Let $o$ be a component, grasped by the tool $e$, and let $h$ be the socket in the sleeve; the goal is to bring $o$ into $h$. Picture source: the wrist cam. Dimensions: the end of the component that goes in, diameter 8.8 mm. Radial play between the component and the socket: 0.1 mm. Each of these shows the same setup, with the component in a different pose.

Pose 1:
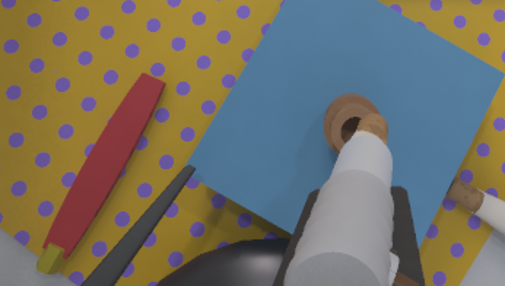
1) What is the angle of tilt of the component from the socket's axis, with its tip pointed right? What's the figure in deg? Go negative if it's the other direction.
8.2
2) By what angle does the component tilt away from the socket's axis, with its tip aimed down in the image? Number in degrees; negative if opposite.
-8.2
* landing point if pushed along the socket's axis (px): (369, 123)
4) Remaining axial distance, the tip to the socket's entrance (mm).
Can't tell exactly from nearly end-on: roughly 0 to 18 mm. A side view would settle it.

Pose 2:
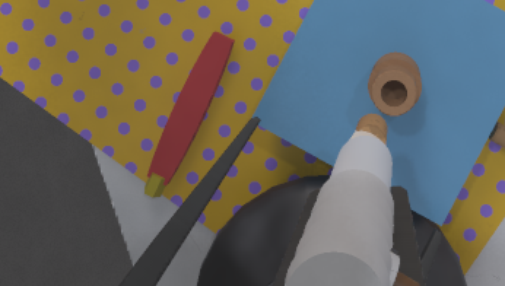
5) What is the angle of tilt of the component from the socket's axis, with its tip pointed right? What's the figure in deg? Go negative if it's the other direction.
-0.3
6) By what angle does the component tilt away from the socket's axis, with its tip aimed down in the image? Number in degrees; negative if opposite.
0.0
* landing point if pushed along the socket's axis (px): (377, 106)
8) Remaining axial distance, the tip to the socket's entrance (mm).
Can't tell exactly from nearly end-on: roughly 14 to 34 mm. A side view would settle it.

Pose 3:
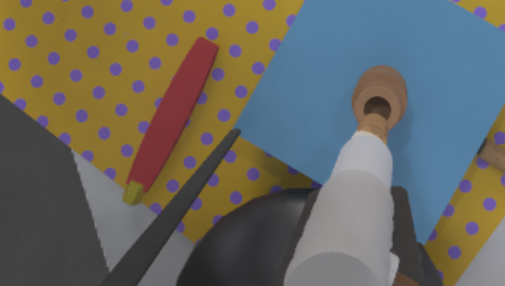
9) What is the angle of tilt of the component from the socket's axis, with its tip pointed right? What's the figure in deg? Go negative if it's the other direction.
0.0
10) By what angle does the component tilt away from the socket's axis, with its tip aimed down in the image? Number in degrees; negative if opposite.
0.0
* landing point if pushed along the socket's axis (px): (377, 110)
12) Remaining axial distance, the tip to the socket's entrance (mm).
Can't tell exactly from nearly end-on: roughly 9 to 28 mm. A side view would settle it.
